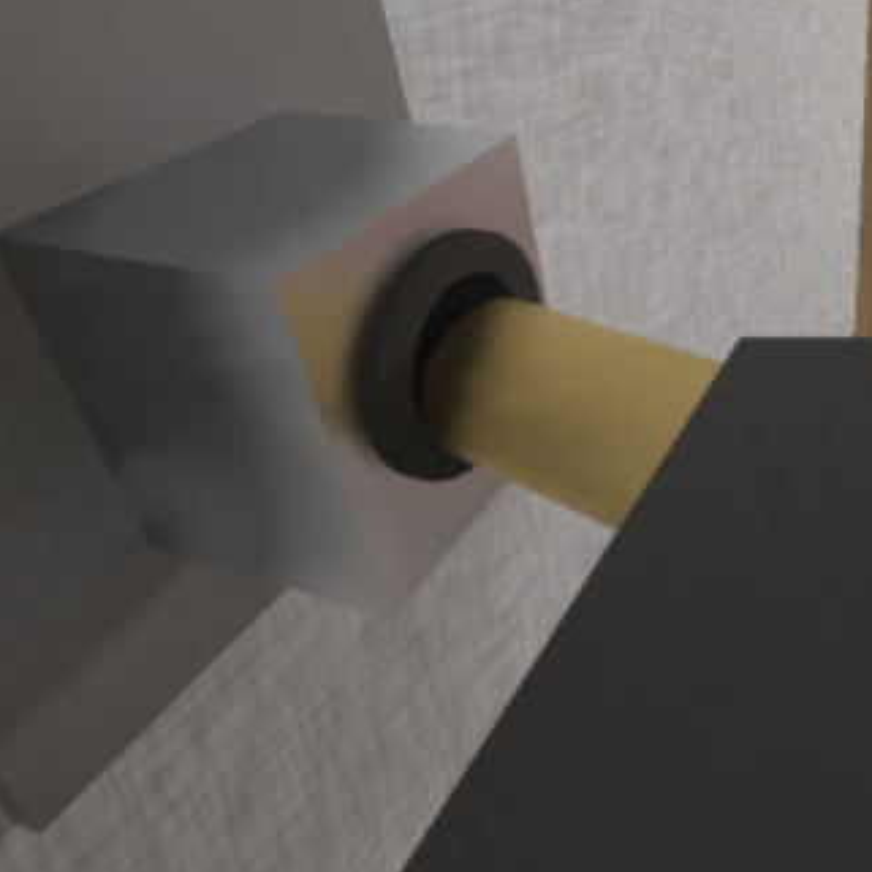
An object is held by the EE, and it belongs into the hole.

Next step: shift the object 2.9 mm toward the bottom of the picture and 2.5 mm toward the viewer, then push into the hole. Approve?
Not yet. That move goes the wrong way. Tilt the object's tail end 7 deg toward the top of the picture and 14 deg away from the viewer, pivoting on its tip. Shift the object 2.9 mm toward the top of the picture and 2.5 mm toward the viewer. Then slide it straight in.
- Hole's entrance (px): (470, 354)
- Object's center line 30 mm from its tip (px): (634, 431)
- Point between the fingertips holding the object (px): (816, 454)
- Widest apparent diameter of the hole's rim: 171 px
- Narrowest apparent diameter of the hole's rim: 100 px
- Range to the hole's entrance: 14.9 cm
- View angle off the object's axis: 43 deg
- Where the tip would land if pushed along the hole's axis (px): (475, 374)
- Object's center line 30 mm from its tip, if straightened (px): (666, 410)
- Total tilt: 16 deg
